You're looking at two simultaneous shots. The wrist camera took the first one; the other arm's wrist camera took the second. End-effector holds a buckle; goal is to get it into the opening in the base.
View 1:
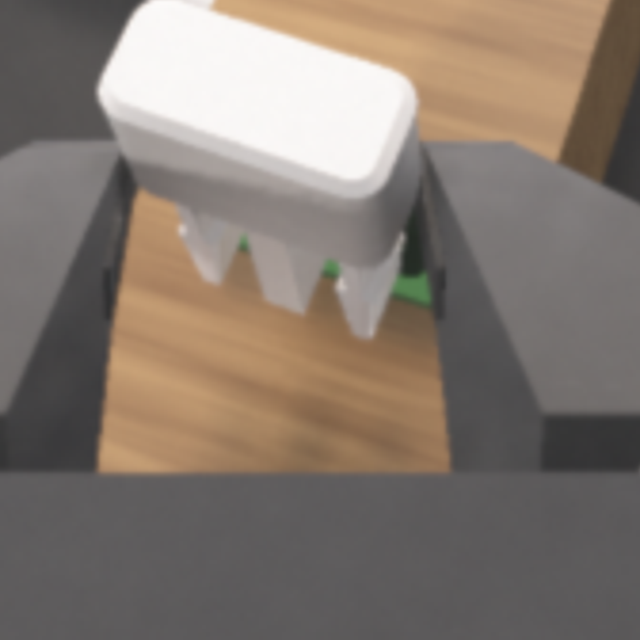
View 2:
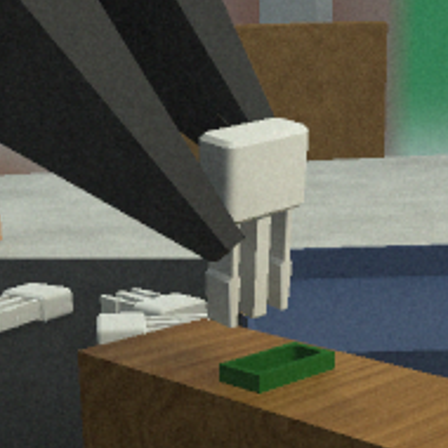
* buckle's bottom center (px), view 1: (300, 273)
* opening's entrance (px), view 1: (342, 212)
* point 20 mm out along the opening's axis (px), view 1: (298, 151)
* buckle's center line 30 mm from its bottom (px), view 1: (266, 136)
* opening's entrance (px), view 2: (277, 357)
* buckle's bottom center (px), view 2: (247, 312)
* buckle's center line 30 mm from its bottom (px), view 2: (253, 170)
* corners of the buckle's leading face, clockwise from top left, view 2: (206, 317), (263, 297), (287, 308), (230, 328)
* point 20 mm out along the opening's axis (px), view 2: (276, 261)
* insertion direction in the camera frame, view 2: [0.02, 0.95, 0.32]
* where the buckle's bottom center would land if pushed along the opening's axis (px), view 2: (248, 350)
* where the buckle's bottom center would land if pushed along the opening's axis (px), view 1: (318, 293)
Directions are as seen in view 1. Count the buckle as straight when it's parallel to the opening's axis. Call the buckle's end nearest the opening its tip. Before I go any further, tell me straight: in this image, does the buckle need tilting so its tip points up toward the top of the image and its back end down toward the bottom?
Yes
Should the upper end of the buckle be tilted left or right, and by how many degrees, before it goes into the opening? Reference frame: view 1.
Left, 7 degrees
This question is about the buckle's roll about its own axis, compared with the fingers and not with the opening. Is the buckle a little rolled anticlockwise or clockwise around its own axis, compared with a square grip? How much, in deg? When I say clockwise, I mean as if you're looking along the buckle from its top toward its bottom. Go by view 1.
clockwise, 23 deg
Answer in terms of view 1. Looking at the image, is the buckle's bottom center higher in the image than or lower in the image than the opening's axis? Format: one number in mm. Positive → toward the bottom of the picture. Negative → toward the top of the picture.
8
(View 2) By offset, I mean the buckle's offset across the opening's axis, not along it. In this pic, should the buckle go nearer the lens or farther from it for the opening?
Nearer
